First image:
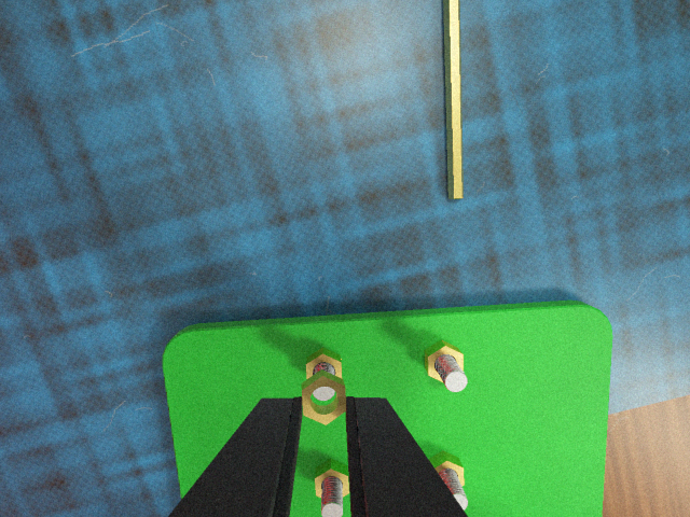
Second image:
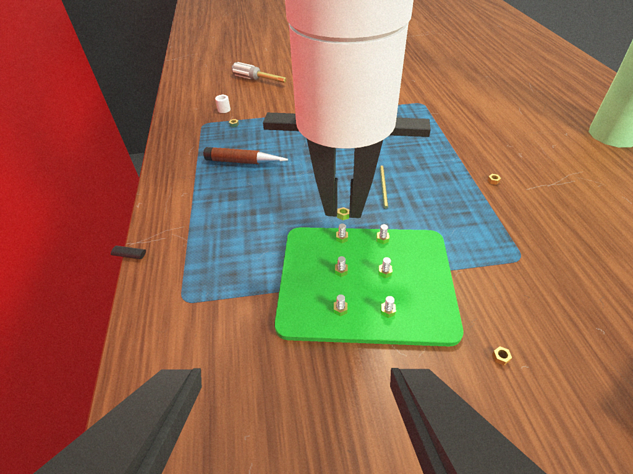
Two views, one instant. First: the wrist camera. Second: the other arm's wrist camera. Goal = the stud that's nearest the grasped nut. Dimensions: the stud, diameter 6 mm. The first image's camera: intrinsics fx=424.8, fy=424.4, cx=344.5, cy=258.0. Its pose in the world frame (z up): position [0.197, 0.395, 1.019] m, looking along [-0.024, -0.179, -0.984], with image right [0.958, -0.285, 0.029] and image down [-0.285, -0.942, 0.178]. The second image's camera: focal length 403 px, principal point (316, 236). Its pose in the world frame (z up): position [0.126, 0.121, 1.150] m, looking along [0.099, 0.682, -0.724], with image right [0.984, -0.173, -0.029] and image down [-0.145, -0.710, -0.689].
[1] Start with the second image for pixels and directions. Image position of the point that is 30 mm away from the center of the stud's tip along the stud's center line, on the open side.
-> (342, 197)
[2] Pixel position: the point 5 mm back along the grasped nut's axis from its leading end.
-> (343, 211)
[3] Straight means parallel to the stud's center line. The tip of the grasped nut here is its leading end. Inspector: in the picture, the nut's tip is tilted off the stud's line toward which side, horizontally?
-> Left
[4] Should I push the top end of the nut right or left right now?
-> Left
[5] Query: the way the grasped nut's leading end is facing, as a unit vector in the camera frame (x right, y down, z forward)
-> [-0.06, 0.77, 0.63]
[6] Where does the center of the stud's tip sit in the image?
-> (342, 225)
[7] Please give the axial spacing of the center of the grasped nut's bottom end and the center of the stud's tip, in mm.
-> 7.3
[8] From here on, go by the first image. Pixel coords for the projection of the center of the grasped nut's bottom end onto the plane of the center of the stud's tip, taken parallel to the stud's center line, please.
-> (323, 378)
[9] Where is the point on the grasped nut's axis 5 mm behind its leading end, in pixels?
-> (324, 400)
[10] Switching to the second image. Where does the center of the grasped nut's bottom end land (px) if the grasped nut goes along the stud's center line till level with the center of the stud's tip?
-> (342, 223)
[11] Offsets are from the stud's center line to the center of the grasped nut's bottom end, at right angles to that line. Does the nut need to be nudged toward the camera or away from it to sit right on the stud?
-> Toward it
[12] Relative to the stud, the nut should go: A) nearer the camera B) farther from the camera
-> A
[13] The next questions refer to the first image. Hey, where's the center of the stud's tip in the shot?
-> (323, 390)
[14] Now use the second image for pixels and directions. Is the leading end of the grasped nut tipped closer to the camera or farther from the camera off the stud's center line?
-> Closer
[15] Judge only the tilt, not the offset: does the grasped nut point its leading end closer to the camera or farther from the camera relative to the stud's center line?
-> Closer
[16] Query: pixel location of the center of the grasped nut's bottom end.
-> (342, 216)
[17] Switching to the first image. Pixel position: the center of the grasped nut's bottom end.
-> (323, 392)
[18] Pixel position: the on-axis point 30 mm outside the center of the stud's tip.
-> (319, 470)
